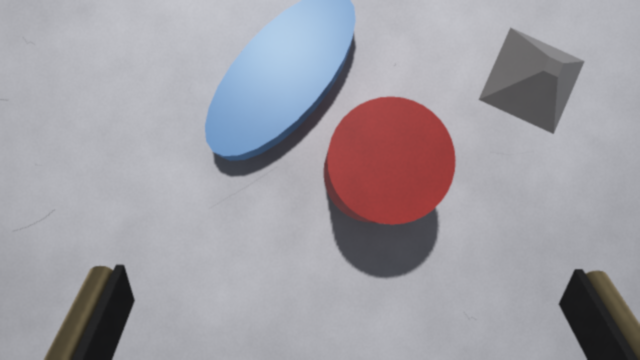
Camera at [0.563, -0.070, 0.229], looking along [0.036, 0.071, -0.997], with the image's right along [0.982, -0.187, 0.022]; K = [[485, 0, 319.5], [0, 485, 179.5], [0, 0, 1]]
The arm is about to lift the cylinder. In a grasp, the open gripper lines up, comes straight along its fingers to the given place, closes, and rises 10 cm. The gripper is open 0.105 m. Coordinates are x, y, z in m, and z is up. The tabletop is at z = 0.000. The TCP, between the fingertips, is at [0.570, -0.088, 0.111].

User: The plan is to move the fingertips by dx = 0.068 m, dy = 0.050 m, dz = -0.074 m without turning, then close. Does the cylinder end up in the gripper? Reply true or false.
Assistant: false

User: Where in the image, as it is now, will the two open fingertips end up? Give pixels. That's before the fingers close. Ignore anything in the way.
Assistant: [345, 102] and [602, 106]

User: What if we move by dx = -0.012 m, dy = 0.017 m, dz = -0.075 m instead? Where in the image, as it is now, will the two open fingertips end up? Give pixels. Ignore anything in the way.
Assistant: [163, 219] and [429, 222]

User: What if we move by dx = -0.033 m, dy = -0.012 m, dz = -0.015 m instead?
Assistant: [37, 342] and [429, 345]

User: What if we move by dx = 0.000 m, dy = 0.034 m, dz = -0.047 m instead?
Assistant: [165, 164] and [472, 168]
